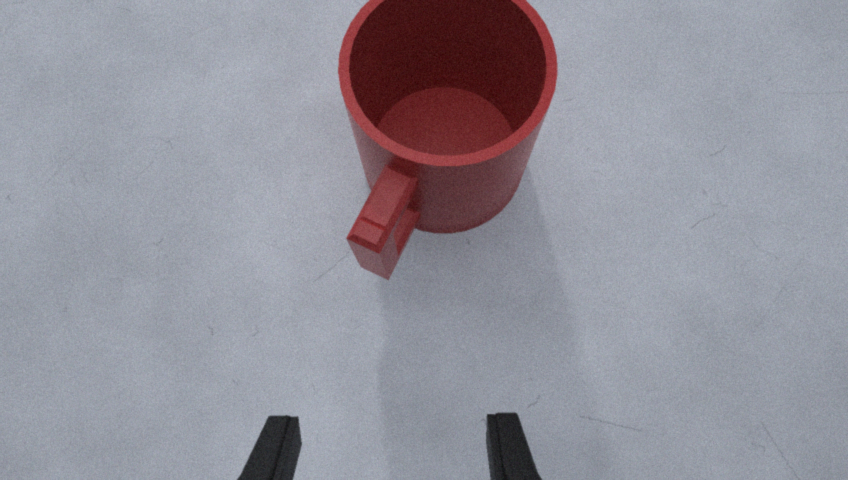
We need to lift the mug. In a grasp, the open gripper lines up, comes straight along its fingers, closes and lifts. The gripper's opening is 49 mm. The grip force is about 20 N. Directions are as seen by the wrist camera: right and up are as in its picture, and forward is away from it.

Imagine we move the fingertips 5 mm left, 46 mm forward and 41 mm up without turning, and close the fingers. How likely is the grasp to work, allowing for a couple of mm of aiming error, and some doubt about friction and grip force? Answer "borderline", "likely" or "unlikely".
borderline

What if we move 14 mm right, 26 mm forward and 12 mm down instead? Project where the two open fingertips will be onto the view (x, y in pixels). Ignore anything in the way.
[363, 443] and [524, 441]

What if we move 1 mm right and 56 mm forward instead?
[334, 381] and [472, 379]
